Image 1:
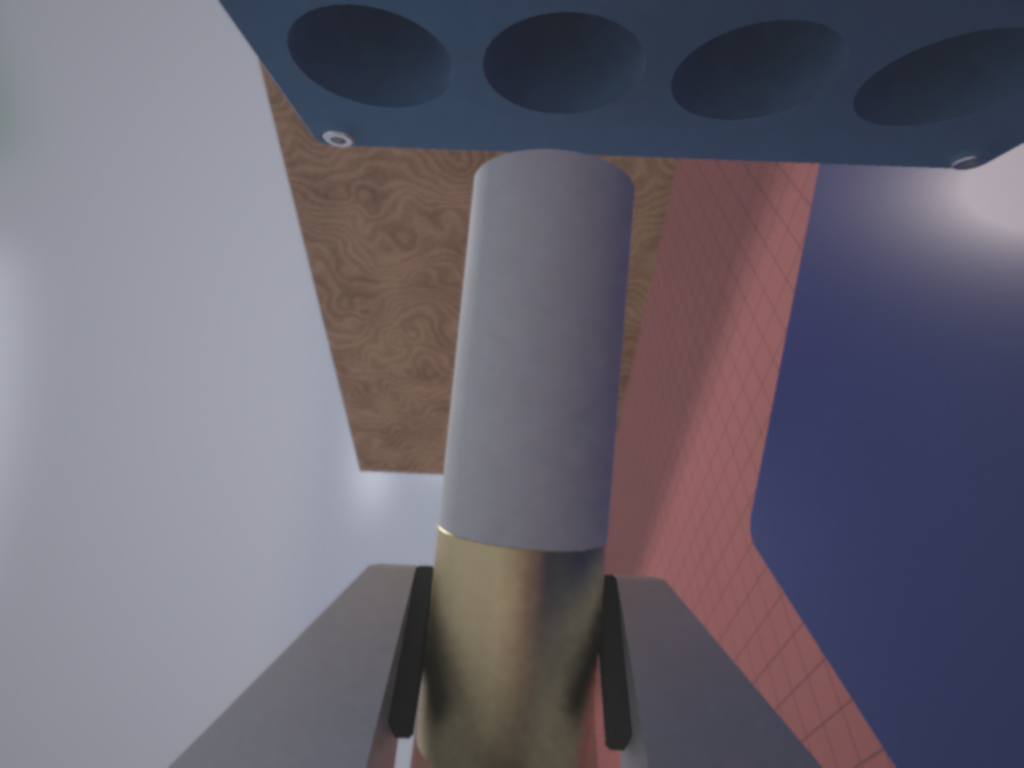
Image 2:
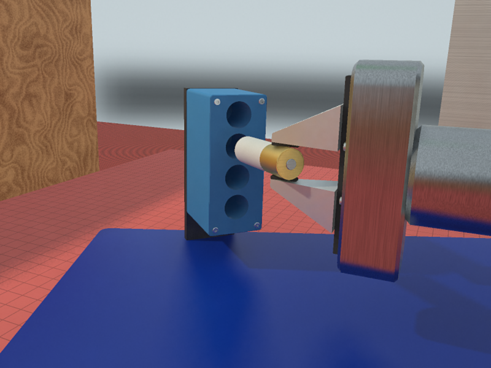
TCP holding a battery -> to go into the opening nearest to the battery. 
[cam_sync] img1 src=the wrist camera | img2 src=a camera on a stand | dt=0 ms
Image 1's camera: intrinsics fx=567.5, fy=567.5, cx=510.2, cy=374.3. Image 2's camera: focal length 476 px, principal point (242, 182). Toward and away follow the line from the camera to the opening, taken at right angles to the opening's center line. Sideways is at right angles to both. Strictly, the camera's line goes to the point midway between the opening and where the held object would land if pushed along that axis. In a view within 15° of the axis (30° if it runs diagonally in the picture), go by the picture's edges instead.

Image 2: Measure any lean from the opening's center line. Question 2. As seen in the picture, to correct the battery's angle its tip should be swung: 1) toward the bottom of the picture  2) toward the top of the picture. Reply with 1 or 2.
2
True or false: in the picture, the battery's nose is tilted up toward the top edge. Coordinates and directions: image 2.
False
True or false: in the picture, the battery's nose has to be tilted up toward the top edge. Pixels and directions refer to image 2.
True
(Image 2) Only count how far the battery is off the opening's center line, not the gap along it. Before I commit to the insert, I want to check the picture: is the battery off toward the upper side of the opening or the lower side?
It's off toward the upper side in the picture.
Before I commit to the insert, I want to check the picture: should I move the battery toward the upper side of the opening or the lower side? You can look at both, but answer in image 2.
Move it toward the lower side in the picture.
